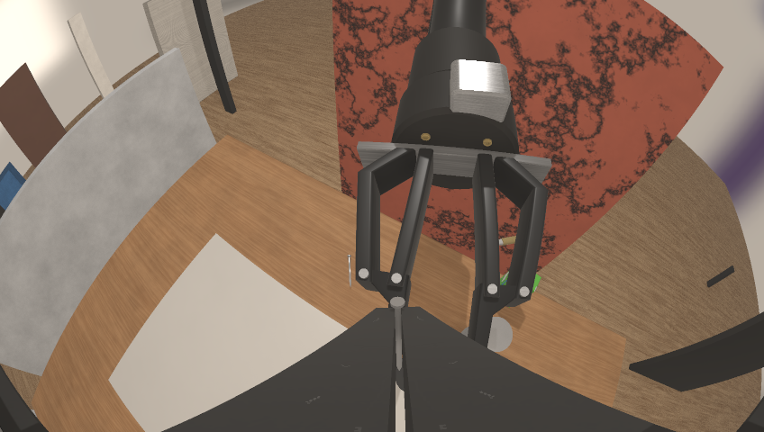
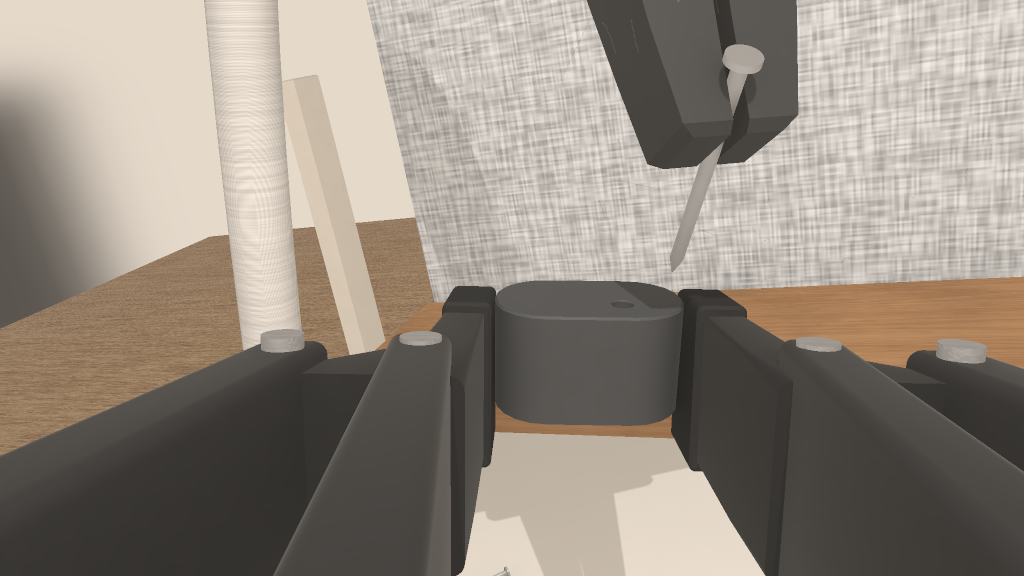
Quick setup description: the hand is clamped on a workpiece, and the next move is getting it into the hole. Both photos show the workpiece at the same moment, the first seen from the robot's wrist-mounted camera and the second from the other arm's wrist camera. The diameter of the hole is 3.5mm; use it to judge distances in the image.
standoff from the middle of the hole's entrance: 4.7 mm
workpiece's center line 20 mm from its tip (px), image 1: (398, 339)
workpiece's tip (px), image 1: (399, 370)
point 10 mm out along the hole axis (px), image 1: (419, 366)
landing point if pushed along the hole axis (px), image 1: (400, 370)
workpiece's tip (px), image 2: (672, 271)
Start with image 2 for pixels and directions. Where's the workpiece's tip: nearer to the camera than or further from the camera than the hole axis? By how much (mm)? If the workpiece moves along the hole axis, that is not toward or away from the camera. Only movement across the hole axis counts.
4.1 mm further
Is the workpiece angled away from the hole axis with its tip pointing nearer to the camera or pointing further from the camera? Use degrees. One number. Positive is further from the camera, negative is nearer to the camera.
31
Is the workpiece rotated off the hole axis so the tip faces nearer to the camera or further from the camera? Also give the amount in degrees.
31° further
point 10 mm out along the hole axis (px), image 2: (626, 242)
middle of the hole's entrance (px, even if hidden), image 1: (419, 367)
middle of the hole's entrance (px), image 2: (622, 304)
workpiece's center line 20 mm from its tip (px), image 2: (704, 176)
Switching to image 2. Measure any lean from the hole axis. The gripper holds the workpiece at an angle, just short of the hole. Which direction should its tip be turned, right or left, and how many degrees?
Right, 9 degrees
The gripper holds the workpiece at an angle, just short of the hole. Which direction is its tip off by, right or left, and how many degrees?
Left, 9 degrees
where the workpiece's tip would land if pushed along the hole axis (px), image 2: (670, 299)
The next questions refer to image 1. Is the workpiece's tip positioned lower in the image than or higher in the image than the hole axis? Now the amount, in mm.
1.1 mm lower
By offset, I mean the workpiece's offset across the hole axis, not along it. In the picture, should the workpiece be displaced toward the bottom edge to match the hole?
No
